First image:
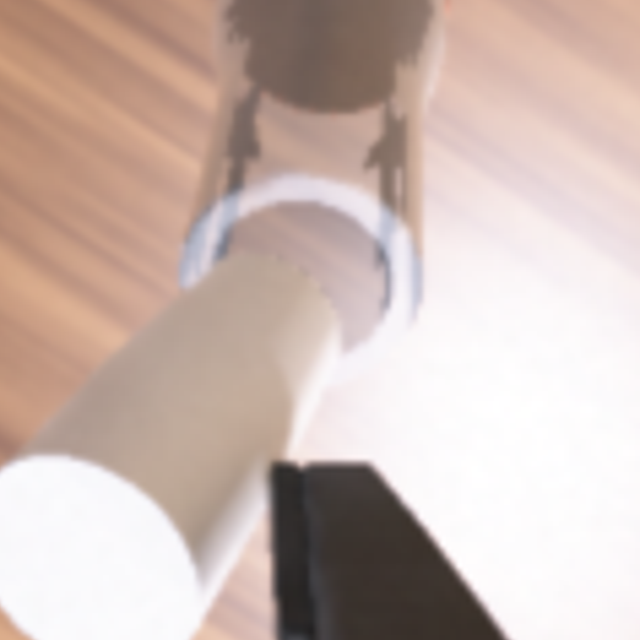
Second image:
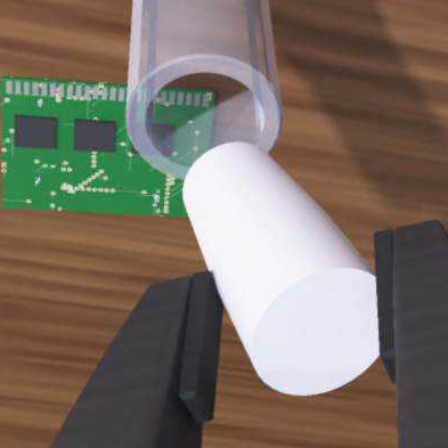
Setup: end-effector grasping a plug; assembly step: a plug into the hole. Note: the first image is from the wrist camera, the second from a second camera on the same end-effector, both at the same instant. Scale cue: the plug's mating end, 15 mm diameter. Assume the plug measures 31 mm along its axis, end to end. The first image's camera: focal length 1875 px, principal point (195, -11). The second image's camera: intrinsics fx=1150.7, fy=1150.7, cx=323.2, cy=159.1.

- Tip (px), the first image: (265, 323)
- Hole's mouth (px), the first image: (300, 283)
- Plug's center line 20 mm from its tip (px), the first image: (157, 467)
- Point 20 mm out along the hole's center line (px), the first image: (285, 417)
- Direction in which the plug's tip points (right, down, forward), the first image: [0.40, -0.34, 0.85]
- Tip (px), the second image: (230, 185)
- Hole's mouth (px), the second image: (204, 122)
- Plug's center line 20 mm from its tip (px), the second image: (286, 273)
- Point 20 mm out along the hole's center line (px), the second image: (208, 220)
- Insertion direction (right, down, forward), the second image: [-0.10, -0.60, 0.79]
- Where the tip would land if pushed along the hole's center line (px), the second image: (227, 132)
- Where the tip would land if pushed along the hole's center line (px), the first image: (275, 253)
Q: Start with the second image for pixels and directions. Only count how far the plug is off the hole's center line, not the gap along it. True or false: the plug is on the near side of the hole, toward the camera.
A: False
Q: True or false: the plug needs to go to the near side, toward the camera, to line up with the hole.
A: True
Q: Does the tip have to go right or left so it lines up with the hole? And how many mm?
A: 3 mm left
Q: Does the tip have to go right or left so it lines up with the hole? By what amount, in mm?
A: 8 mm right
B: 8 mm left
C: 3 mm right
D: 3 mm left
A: D
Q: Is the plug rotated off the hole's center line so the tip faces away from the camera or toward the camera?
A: Away
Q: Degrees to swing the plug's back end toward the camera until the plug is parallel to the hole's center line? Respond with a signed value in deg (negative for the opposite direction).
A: -7
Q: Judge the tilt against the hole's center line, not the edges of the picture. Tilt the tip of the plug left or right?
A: Right
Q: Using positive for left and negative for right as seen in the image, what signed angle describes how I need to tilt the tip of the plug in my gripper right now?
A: -16°
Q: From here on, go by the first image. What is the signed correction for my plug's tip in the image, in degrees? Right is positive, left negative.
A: -17°
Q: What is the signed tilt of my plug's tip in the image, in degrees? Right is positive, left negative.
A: 17°
